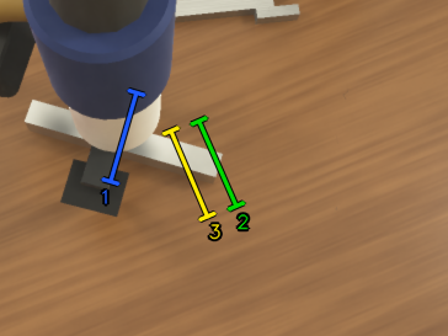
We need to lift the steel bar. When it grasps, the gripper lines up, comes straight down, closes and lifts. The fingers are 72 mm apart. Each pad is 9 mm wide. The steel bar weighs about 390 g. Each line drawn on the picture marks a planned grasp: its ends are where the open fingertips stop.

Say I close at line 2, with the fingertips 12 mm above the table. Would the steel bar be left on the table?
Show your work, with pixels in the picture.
Open fingertips: [198, 121] and [236, 206]
Way in: clear.
The fingers overlap it by 6 mm from their tips.
They meet a corner or a slope.
That's too steep for friction to hold.
Answer: Yes.
